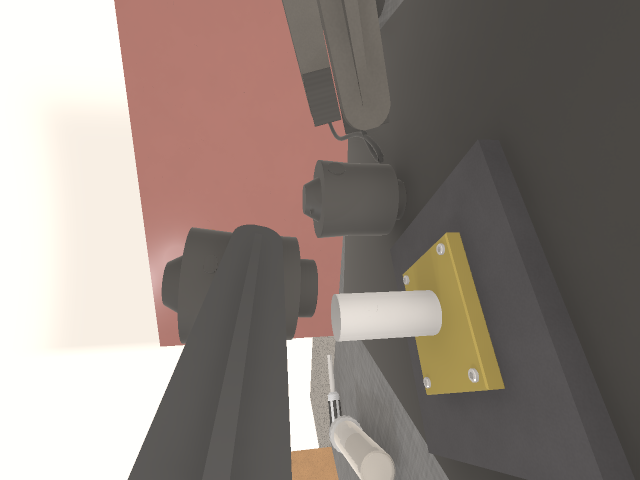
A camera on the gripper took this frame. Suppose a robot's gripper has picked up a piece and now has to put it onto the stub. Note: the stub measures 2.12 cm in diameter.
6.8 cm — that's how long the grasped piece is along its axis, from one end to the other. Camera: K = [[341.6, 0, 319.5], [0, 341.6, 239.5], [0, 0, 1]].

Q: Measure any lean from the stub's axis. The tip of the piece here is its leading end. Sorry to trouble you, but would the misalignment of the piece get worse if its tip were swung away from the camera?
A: Yes
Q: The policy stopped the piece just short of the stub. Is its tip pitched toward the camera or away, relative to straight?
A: Its tip is pitched away from the camera.
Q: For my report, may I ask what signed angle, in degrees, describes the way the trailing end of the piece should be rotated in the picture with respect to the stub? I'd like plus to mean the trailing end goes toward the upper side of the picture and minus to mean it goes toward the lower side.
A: -4°
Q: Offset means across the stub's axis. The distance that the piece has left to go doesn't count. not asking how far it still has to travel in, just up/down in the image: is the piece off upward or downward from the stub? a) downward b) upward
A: b
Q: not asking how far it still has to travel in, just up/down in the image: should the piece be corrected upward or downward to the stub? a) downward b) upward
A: a
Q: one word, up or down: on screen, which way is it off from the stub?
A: up
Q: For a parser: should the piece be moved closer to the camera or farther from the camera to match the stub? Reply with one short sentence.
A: It should be moved closer to the camera.
